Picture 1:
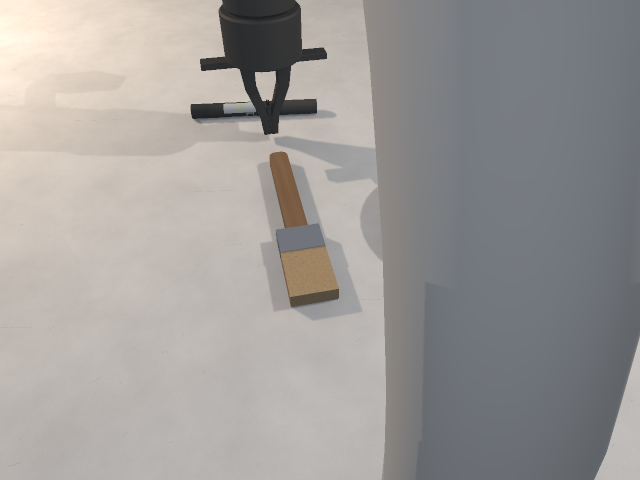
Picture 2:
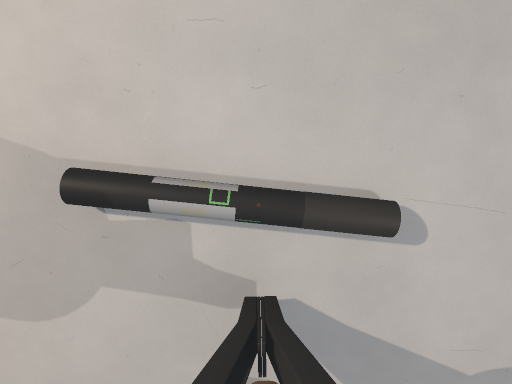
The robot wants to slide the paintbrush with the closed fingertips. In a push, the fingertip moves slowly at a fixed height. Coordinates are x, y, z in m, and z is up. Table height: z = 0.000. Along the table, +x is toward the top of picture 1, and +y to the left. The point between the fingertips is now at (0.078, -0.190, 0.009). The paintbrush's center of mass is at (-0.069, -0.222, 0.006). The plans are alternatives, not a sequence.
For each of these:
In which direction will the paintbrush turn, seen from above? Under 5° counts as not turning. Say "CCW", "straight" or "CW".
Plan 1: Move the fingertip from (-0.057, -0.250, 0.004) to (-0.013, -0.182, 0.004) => CCW
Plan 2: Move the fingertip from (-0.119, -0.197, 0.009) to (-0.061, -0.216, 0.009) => straight
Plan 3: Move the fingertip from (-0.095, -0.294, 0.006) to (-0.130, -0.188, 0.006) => CW
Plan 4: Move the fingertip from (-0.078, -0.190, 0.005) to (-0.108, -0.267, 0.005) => CCW
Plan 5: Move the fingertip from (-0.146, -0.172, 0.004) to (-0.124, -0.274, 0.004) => CCW
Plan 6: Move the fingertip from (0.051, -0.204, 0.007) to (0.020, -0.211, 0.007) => straight
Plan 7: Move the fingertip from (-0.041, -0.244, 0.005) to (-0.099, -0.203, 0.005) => straight
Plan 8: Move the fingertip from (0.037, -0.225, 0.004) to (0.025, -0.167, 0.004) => CCW
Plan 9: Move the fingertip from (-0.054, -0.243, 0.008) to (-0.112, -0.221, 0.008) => CW
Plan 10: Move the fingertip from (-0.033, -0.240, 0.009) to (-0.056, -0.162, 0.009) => CCW
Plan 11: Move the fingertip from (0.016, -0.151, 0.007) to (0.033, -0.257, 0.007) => CW
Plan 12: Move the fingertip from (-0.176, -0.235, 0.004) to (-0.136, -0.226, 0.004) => straight
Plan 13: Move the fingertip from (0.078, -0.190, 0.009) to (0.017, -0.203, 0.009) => straight
